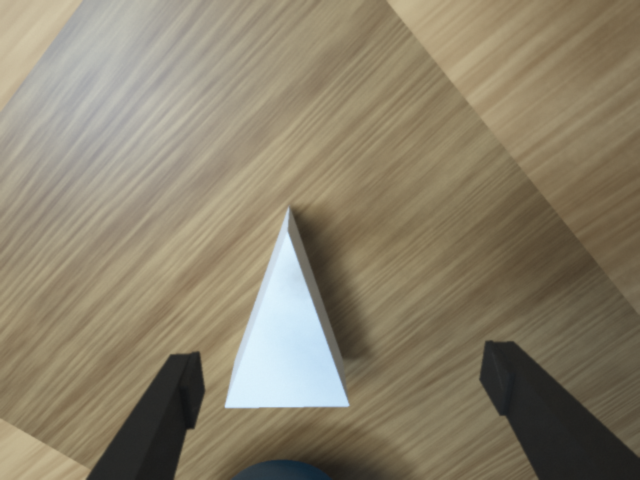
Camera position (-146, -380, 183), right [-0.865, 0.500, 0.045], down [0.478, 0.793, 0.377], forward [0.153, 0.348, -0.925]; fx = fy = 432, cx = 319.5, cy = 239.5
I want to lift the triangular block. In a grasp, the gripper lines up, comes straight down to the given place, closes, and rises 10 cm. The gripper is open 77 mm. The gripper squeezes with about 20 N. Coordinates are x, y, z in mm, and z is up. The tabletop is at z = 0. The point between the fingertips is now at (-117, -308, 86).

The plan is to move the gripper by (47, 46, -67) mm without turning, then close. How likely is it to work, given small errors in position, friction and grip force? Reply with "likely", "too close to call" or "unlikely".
likely

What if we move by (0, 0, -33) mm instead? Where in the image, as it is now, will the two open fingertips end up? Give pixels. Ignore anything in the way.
(223, 307) and (444, 299)

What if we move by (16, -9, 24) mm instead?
(96, 445) and (443, 429)

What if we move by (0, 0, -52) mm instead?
(231, 281) and (429, 275)

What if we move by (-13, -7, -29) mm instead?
(241, 280) and (475, 273)
